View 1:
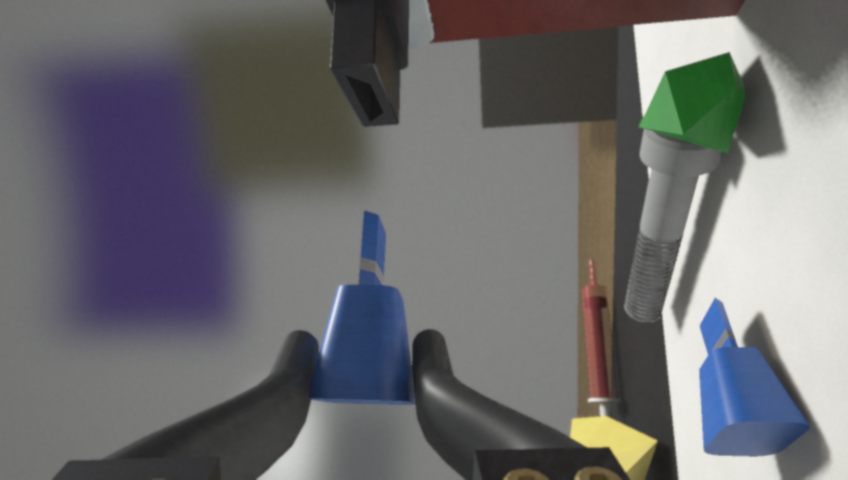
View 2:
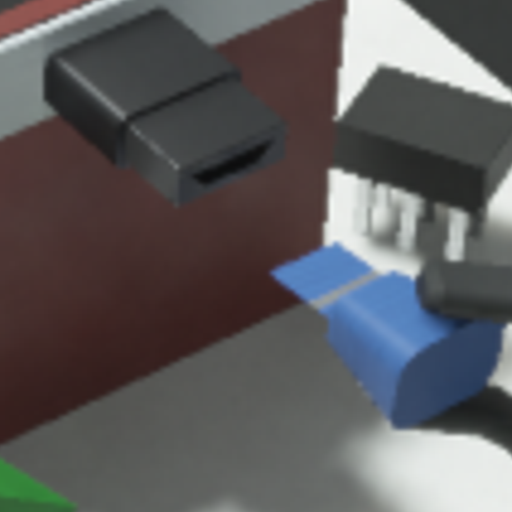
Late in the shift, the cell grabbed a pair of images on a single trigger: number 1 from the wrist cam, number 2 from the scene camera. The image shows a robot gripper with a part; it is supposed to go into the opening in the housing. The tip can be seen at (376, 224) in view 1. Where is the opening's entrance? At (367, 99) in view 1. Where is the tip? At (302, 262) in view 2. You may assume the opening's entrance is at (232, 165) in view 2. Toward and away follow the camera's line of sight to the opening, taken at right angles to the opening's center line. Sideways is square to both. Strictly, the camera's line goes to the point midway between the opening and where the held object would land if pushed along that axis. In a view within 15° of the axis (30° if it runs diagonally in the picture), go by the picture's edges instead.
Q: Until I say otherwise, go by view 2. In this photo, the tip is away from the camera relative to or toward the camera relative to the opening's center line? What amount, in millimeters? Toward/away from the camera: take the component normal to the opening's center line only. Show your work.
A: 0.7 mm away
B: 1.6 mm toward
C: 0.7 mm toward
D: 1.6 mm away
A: View 2: tip at (302, 262), opening at (232, 165)
View 1: tip at (376, 224), opening at (367, 99)
Let g be the gap along the axis, d the offset away from view 2's camera, and s the offset downward in view 2
s ≈ 5.2 mm
In view 2 it looks 22.4 mm out along the axis: 0.81 g + 0.59 d = 22.4
In view 1 it looks 27.3 mm out along the axis: 0.87 g - 0.4 d + 0.3 s = 27.3
Solving: g = 28.8 mm, d = -1.6 mm
Answer: B
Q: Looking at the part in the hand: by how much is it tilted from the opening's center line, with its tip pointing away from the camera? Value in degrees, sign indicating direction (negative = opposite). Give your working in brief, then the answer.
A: Tip at (302, 262)
30 mm back along its center line: (414, 345)
If it were straight, that would be at (404, 351)
The difference has a component of 3.5 px away from the camera
At about 2.88 px/mm, that's 3.5 / 2.88 = 1.2 mm
Its tail end leans asin(1.2 / 30) = 2° that way, so its tip points toward the camera
Answer: -2
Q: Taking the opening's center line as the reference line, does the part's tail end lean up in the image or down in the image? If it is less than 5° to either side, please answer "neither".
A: neither
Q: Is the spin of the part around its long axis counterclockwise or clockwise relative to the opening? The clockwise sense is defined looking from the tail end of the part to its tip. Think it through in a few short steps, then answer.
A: Across its tip, its midline runs from (272, 277) to (333, 248)
Matched to the opening, that would run from (271, 279) to (333, 245)
So it's rolled about 5° clockwise
Answer: clockwise
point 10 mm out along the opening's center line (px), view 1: (366, 138)
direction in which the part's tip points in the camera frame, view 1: [0.03, -0.94, 0.33]
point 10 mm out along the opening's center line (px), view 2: (264, 192)
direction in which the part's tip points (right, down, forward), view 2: [-0.55, -0.53, 0.65]
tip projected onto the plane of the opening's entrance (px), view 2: (211, 181)
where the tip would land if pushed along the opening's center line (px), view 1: (380, 110)
